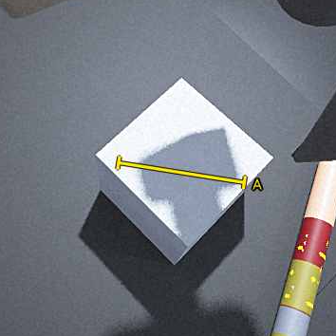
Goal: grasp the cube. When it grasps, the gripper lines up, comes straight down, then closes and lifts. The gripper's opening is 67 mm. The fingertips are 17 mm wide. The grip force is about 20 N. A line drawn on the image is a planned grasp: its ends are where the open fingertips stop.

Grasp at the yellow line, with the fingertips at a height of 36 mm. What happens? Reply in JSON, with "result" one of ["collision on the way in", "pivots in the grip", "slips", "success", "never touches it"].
{"result": "collision on the way in"}
